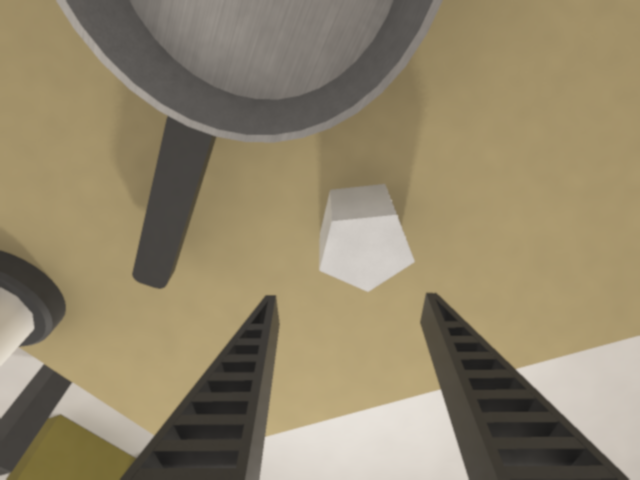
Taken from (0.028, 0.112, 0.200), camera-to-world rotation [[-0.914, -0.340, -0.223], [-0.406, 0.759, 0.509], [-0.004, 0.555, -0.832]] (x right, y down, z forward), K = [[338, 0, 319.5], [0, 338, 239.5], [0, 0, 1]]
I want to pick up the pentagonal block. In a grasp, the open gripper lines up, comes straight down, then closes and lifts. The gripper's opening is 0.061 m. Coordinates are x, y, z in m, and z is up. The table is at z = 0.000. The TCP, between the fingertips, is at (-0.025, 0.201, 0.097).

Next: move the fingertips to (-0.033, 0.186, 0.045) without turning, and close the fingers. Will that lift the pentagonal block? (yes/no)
no
